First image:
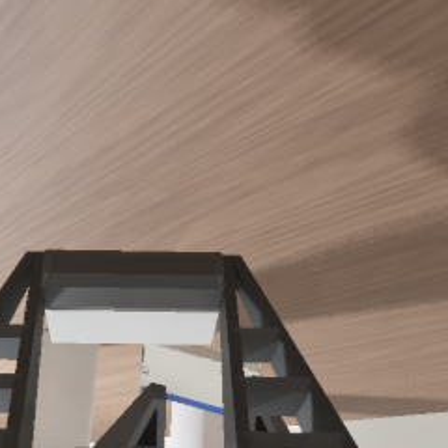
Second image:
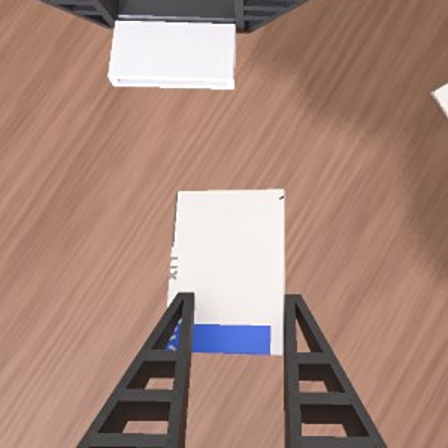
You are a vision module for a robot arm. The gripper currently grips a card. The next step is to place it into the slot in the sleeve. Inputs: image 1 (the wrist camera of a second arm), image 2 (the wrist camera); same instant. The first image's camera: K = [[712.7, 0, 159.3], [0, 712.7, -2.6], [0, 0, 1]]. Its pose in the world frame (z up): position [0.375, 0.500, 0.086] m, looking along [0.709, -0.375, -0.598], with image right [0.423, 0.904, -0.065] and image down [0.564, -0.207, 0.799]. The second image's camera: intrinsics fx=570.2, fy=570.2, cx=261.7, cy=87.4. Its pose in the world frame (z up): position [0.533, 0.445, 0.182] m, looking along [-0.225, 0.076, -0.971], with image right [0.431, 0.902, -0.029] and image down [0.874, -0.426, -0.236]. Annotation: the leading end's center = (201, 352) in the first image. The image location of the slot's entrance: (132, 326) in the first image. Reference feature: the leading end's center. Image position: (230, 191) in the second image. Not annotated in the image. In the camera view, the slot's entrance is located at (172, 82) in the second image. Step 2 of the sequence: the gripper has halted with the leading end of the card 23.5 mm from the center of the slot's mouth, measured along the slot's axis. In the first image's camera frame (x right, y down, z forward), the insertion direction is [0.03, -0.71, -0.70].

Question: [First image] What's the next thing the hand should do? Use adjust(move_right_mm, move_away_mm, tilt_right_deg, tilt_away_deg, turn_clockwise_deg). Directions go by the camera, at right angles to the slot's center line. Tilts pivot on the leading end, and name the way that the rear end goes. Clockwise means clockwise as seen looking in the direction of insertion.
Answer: adjust(-13.3, -5.6, 0, 0, 14)

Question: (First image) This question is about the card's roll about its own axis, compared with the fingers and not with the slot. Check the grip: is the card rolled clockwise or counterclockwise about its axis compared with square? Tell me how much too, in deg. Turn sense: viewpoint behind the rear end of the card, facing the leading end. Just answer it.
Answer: counterclockwise, 13.6°
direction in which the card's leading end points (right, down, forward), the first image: [0.03, -0.71, -0.70]
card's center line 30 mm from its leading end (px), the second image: (223, 342)
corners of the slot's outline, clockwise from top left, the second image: (115, 78), (227, 81), (227, 86), (118, 83)
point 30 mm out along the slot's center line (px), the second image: (160, 216)
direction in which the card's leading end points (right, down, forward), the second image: [0.02, -0.93, 0.38]
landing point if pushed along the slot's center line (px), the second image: (234, 90)
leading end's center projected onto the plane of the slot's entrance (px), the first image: (210, 304)
